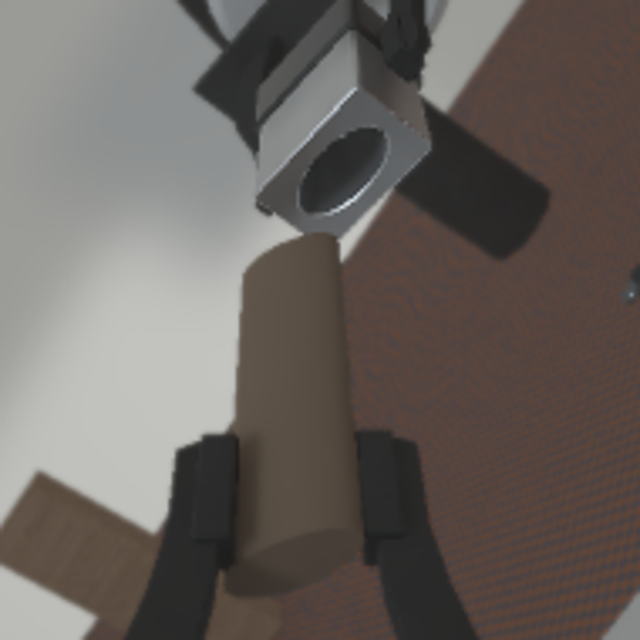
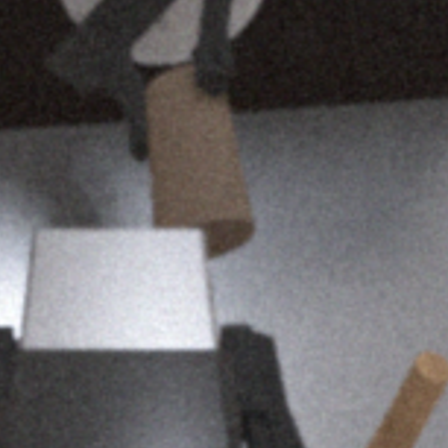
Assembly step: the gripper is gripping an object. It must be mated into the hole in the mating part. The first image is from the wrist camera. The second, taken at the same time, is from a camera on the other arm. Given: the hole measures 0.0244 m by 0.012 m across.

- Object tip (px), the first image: [290, 261]
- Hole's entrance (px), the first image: [342, 172]
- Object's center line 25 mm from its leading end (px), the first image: [291, 336]
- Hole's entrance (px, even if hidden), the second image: [118, 271]
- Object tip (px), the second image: [204, 242]
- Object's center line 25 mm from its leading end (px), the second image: [196, 179]
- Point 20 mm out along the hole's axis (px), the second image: [119, 213]
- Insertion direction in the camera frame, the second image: [0.02, 0.53, -0.85]
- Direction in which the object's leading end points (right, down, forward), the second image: [0.02, 0.51, -0.86]
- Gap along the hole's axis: 11.2 mm
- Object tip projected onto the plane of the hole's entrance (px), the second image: [209, 276]
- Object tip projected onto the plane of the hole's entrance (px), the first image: [291, 233]
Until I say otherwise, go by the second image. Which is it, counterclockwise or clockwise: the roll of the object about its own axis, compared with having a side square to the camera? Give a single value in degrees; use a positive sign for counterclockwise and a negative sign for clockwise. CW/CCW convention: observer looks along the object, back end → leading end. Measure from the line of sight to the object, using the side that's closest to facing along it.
-11
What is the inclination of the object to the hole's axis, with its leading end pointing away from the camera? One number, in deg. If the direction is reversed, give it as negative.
-1
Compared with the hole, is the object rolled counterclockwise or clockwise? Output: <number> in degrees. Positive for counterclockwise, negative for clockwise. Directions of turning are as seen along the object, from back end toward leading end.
-20
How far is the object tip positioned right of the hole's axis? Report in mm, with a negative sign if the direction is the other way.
+17.9
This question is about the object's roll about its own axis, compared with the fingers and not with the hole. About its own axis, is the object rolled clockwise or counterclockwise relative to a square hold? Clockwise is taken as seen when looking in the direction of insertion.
Counterclockwise
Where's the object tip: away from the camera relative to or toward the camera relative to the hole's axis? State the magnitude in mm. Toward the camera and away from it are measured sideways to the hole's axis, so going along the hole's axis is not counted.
2.7 mm away
